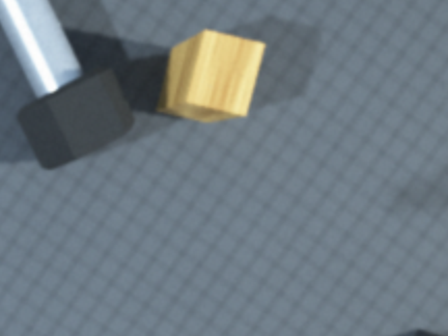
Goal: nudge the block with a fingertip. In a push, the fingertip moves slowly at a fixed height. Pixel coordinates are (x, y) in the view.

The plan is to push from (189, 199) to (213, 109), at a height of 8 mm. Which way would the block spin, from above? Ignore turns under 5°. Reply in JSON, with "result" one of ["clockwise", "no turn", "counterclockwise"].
{"result": "counterclockwise"}
